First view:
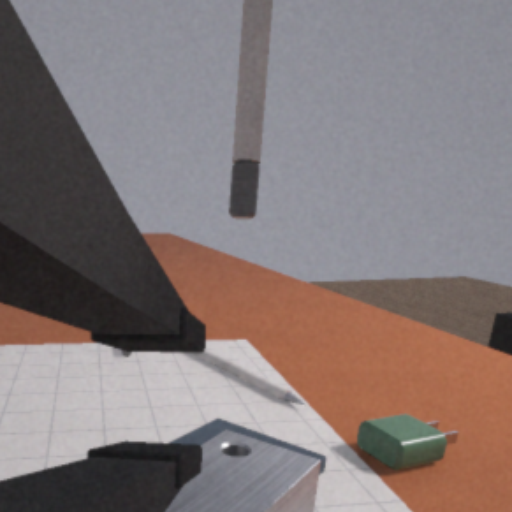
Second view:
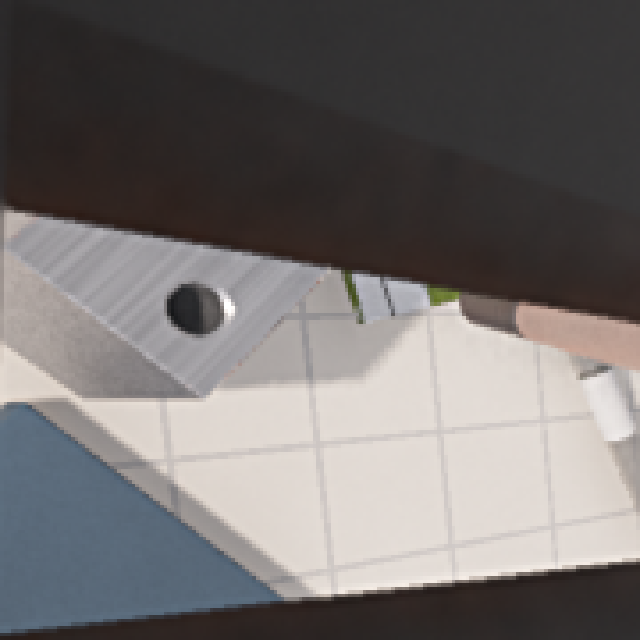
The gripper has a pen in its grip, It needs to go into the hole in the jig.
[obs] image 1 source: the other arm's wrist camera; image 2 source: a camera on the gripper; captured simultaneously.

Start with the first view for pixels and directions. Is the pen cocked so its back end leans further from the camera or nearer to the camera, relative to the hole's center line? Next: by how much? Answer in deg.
11 degrees further

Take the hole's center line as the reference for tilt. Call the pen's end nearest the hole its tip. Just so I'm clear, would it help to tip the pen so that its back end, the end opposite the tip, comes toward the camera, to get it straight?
Yes

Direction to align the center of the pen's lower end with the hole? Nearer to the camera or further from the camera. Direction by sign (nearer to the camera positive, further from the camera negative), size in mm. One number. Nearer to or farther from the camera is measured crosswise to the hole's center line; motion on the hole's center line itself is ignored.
0.1
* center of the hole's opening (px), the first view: [235, 449]
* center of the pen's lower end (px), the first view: [242, 217]
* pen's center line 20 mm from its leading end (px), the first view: [247, 142]
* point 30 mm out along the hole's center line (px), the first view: [241, 363]
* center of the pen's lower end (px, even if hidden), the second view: [480, 299]
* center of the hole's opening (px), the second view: [198, 309]
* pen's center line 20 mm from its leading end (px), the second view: [564, 322]
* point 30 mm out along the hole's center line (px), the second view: [295, 303]
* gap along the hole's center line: 73.4 mm
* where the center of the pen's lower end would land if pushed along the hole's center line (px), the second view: [216, 314]
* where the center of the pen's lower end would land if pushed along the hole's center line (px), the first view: [227, 448]

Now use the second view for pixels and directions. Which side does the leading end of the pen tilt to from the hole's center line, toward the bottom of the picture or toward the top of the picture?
up

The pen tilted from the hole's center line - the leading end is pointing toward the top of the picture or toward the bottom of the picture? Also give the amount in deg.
11 degrees up
